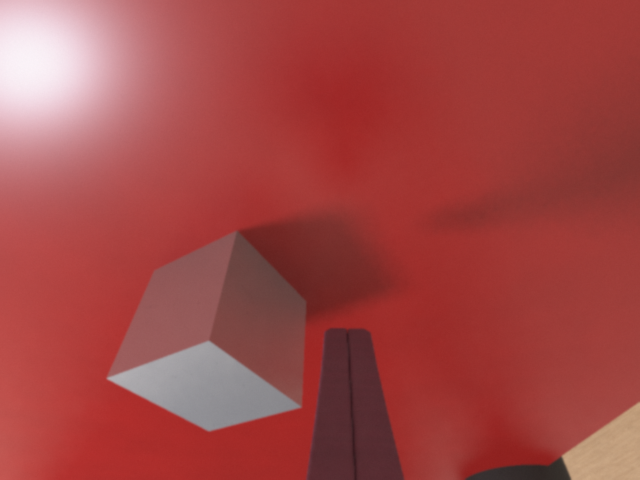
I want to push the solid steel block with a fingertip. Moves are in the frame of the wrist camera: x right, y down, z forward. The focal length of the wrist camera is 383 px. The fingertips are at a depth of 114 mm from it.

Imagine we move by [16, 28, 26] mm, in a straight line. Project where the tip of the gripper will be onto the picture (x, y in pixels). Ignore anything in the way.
[385, 392]

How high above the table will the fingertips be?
40 mm

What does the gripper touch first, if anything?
Nothing
